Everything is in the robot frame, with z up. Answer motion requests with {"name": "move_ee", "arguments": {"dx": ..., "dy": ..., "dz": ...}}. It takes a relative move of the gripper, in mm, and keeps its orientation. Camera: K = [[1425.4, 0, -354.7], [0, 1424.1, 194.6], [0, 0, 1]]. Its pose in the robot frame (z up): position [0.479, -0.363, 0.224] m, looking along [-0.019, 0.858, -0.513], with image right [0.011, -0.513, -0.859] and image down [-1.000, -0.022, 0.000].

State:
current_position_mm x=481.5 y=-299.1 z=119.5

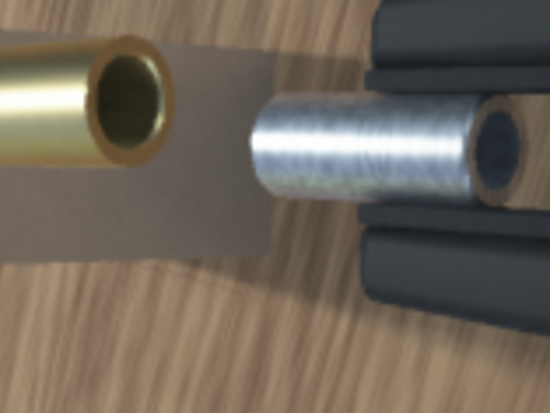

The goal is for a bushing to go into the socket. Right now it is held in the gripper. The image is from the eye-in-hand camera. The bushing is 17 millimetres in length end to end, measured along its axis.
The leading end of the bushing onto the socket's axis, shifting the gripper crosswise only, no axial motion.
{"name": "move_ee", "arguments": {"dx": 4.2, "dy": 0.0, "dz": -2.5}}
